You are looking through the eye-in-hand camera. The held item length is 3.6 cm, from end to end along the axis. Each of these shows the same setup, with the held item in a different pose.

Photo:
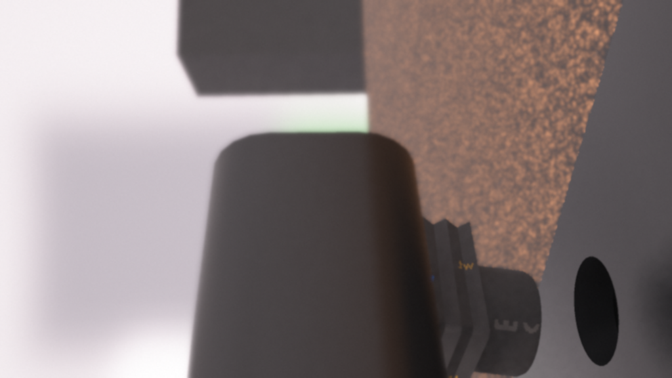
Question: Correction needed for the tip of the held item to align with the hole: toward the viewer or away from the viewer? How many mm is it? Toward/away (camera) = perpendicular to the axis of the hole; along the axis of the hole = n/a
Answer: 1 mm away
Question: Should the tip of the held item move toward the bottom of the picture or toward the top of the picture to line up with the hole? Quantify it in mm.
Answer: 1 mm up
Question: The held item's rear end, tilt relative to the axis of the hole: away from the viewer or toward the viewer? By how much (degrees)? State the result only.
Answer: 4° toward
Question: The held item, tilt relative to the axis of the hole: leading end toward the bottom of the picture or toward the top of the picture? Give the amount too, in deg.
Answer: 8° down
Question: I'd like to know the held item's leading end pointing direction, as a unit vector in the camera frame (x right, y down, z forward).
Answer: [0.99, 0.13, 0.06]
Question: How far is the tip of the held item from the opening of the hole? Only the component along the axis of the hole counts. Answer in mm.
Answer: 9 mm

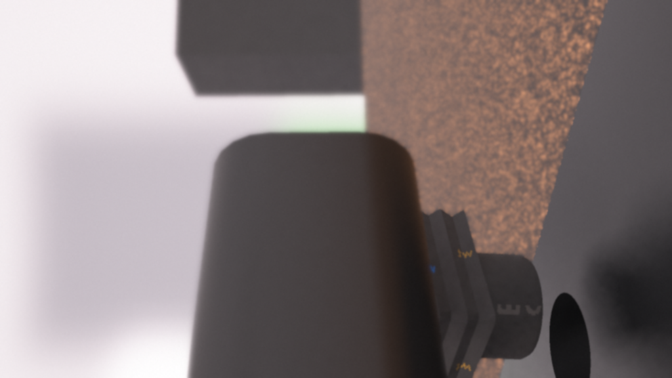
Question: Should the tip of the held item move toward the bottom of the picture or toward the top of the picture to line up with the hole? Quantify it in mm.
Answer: 5 mm down
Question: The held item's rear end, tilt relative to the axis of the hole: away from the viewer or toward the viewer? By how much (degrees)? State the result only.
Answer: 5° toward
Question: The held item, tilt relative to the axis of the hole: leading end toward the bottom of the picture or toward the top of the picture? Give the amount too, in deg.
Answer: 3° down
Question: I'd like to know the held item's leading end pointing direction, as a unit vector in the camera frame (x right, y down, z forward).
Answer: [0.99, 0.06, 0.11]
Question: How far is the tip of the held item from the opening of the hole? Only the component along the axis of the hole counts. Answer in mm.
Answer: 5 mm

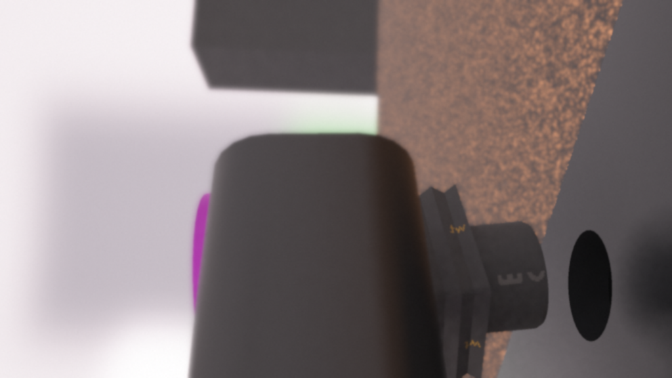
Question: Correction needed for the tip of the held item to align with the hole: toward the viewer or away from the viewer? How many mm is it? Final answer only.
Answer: 2 mm away
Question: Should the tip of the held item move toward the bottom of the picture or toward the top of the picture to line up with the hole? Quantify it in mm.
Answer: 1 mm down
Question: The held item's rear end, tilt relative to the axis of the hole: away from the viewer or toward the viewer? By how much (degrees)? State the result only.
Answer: 2° away
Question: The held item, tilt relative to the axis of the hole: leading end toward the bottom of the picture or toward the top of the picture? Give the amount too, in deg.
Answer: 8° up
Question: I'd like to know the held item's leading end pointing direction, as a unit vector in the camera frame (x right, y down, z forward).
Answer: [0.99, -0.10, 0.01]
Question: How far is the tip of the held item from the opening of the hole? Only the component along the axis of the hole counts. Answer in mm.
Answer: 7 mm

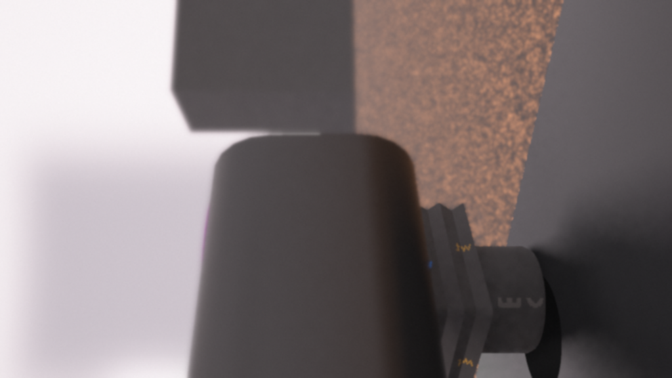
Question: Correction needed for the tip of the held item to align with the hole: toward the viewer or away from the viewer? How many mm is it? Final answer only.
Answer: 3 mm toward
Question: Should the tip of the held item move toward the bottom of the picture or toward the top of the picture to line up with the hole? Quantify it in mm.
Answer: 4 mm down
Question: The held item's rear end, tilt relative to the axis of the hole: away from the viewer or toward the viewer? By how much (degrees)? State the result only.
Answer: 1° toward
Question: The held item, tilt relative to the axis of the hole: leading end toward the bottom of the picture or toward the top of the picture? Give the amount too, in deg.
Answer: 1° down
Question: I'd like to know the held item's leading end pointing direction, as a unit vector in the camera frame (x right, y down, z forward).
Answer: [1.00, 0.02, 0.05]
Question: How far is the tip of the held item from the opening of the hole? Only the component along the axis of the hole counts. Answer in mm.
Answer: 0 mm

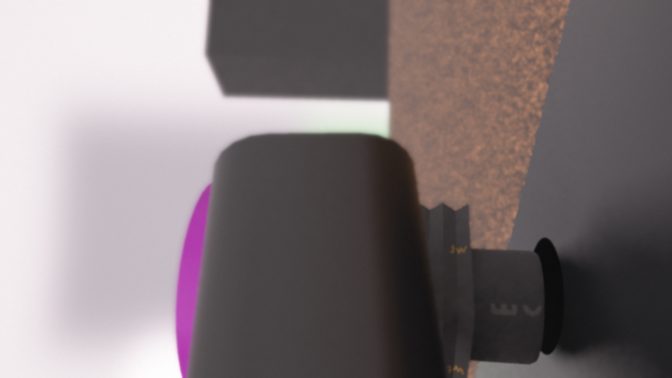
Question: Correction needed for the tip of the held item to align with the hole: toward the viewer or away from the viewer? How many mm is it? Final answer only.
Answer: 1 mm away
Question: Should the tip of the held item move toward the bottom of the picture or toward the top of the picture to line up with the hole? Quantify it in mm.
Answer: 1 mm up
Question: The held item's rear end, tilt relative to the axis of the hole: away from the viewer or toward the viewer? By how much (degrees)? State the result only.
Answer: 7° away
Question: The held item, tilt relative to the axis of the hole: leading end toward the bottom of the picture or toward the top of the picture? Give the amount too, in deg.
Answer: 1° down
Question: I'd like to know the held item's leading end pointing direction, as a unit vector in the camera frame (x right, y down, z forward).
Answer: [0.99, 0.03, -0.13]
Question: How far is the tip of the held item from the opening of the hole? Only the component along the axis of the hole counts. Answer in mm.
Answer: 1 mm

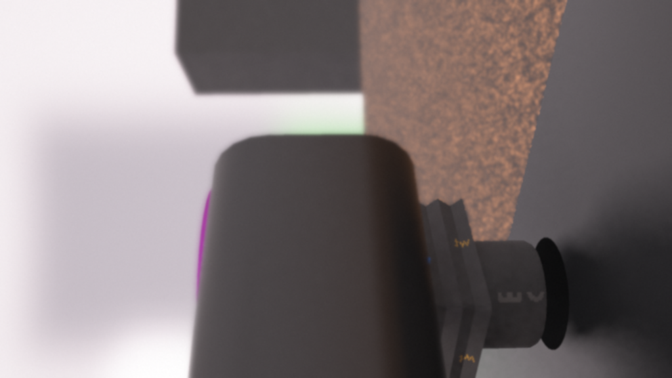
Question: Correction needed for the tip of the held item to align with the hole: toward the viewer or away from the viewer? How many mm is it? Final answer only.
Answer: 0 mm
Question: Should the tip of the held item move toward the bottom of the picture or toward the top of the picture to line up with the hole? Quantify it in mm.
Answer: 0 mm
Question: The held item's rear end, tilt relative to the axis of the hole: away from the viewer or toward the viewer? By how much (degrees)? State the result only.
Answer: 0°
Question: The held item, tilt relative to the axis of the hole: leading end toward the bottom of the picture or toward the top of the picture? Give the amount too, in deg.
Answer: 0°
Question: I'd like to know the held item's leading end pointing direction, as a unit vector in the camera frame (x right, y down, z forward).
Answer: [1.00, -0.01, 0.03]
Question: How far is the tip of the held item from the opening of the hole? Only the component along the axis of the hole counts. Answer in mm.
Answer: 2 mm

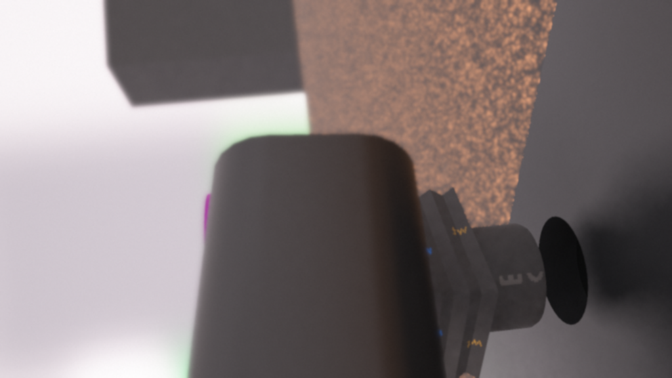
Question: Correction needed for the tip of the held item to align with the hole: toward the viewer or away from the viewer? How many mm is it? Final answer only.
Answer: 0 mm
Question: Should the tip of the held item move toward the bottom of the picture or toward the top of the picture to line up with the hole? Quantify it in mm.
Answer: 0 mm
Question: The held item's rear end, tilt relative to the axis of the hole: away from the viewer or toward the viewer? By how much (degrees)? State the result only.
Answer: 0°
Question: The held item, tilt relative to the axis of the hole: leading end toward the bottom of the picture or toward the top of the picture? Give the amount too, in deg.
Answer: 1° down
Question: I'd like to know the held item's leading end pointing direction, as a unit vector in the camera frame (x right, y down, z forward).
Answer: [0.99, -0.09, 0.10]
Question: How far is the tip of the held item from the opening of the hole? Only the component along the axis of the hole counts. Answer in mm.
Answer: 4 mm

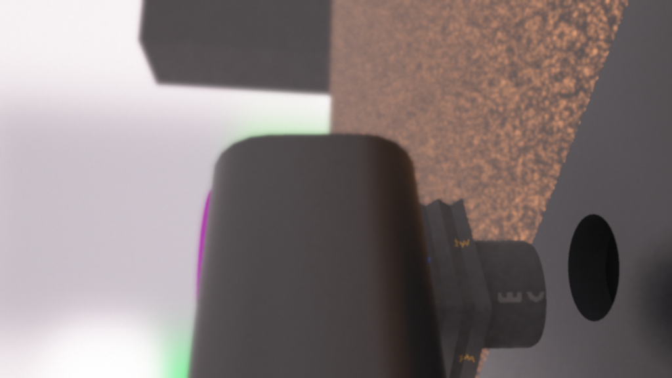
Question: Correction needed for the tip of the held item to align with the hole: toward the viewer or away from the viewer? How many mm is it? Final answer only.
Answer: 2 mm away
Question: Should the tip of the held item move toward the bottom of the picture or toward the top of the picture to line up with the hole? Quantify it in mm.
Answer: 3 mm up
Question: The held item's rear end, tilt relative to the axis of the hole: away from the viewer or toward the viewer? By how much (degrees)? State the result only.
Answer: 4° away
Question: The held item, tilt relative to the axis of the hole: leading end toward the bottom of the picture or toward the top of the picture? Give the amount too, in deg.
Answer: 3° up
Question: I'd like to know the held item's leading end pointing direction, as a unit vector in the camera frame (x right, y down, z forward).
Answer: [1.00, -0.01, 0.03]
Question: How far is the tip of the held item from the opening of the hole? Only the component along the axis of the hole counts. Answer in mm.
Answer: 9 mm
